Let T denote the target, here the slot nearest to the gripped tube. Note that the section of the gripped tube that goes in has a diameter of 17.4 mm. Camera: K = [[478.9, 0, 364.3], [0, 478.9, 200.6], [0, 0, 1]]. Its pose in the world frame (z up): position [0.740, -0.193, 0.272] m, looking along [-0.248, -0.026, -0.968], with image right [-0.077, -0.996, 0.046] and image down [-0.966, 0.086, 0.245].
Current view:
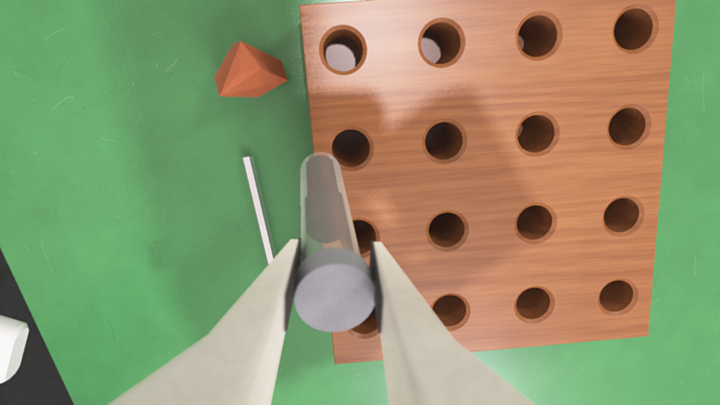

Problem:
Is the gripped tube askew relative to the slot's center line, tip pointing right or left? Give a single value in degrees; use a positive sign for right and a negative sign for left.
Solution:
-5
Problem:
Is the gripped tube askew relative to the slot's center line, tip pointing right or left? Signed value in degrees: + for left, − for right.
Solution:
5
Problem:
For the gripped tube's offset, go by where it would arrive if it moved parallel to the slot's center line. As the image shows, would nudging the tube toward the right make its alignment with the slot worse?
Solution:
No
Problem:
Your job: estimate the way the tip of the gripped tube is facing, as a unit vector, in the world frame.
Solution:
[0.17, 0.07, -0.98]
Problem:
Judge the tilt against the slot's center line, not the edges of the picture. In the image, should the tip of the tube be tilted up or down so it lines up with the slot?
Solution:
down
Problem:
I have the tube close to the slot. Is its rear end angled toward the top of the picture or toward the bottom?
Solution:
Bottom
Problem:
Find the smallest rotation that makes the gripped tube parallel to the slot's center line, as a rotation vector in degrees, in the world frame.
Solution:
[-4, 10, 0]
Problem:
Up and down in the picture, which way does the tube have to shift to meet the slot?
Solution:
Up
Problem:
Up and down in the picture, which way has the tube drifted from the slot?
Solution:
Down
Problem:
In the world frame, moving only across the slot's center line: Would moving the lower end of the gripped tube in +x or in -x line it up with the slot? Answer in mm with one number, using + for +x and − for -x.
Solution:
6
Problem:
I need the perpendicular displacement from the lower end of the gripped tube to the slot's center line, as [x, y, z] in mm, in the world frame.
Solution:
[5.7, -14.3, 0.0]
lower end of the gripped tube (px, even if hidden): [320, 170]
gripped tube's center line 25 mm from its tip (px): [322, 191]
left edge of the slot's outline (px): [331, 149]
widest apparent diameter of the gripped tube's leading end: 36 px
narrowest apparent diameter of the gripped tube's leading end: 33 px
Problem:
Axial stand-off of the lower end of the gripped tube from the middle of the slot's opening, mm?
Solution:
Hard to tell when looking along the axis: roughly 1 to 25 mm. A look from the side would help.
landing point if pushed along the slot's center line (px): [321, 163]
